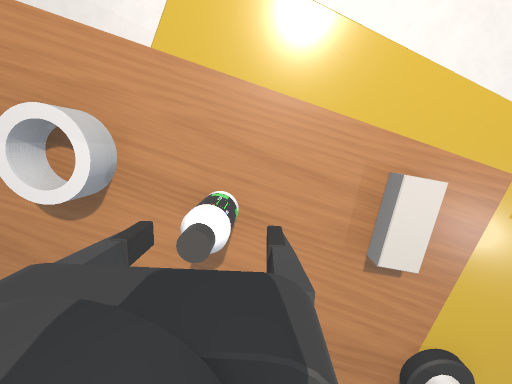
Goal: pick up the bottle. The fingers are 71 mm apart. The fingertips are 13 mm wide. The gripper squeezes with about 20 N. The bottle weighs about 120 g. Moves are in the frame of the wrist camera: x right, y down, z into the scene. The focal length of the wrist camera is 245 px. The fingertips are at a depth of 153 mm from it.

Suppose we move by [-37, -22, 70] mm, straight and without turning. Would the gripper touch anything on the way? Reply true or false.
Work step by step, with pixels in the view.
Path of the gripper's tip: [209, 235] to [183, 198]
Height above the table: 158 mm to 87 mm
Nothing is in the way.
Answer: false

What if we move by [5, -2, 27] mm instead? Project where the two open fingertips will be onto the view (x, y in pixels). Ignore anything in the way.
[175, 224] and [271, 227]

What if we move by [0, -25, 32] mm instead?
[171, 194] and [264, 197]

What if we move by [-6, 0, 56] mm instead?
[174, 222] and [256, 225]

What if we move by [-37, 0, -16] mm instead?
[76, 238] and [201, 242]
